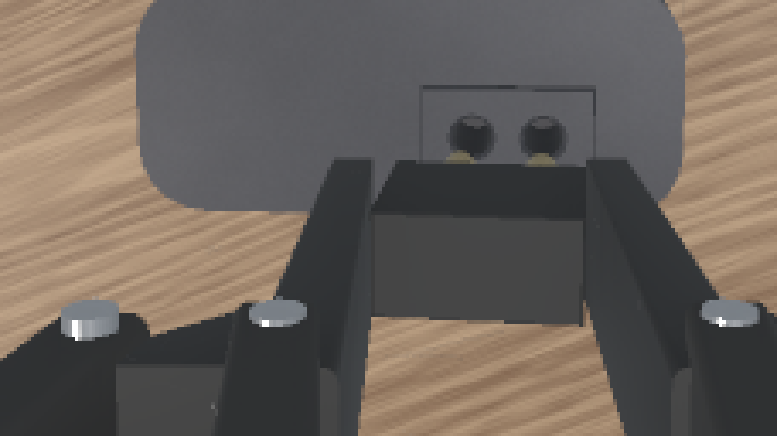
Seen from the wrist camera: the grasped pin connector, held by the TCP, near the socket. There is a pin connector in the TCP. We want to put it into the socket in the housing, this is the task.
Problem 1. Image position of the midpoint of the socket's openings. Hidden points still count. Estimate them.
[507, 138]

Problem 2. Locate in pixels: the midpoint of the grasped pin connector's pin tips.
[500, 168]

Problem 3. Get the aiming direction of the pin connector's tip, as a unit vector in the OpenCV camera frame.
[0.11, -0.15, 0.98]

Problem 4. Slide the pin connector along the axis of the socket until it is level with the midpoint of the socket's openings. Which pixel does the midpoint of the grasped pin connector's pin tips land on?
[504, 124]

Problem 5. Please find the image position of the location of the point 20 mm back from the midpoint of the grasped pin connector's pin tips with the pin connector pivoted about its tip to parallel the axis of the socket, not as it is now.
[497, 209]

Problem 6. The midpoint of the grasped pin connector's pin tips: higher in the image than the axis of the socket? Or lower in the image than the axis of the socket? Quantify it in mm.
2 mm higher

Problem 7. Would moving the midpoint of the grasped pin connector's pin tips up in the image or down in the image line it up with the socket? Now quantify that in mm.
2 mm down

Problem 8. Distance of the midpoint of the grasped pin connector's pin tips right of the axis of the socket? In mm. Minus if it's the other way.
-1

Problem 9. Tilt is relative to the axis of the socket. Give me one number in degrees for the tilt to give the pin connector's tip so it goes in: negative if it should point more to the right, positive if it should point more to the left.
+3°

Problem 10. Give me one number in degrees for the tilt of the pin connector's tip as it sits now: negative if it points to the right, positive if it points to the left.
-3°

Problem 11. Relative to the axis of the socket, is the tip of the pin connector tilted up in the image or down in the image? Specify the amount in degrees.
0°

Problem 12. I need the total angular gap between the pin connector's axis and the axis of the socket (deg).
3
